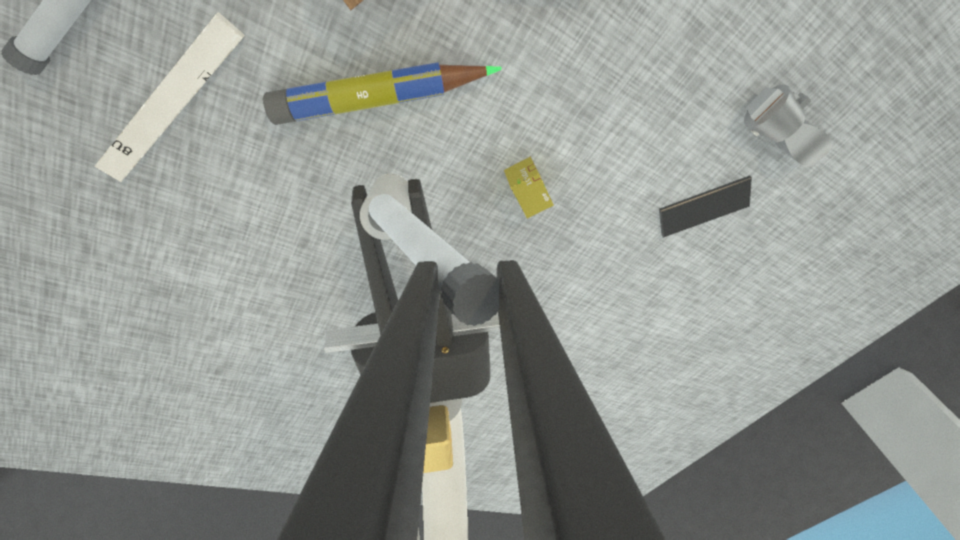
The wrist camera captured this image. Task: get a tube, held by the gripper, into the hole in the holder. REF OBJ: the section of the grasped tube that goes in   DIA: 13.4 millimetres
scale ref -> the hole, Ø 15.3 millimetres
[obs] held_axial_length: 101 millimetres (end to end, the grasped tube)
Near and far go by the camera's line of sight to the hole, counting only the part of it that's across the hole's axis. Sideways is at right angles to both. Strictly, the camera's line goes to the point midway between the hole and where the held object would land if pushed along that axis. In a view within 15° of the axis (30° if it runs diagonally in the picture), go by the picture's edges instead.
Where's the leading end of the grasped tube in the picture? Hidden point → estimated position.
(382, 207)
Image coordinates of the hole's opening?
(384, 216)
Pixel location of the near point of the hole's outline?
(389, 202)
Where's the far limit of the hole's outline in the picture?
(379, 231)
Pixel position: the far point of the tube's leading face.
(379, 219)
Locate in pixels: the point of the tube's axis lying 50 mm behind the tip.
(419, 242)
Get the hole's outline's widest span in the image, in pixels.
33 px
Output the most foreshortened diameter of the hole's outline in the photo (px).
30 px
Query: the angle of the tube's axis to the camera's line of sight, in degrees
22 degrees
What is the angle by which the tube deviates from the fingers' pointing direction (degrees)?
25 degrees
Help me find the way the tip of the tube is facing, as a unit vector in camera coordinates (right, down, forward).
[-0.44, -0.37, 0.82]
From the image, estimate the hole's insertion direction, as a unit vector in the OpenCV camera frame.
[-0.10, -0.38, 0.92]
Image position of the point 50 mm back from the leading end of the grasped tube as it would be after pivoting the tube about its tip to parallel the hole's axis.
(370, 242)
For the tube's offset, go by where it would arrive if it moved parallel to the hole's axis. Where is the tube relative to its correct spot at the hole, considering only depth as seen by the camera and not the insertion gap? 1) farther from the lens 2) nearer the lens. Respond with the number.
2
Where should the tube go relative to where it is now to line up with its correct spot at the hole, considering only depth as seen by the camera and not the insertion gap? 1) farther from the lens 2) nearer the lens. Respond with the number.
1
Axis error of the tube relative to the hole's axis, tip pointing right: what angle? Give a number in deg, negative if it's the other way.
-20
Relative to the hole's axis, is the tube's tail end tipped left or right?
Right
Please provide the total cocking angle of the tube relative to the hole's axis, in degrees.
21 degrees
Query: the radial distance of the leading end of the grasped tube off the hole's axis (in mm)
5.7 mm
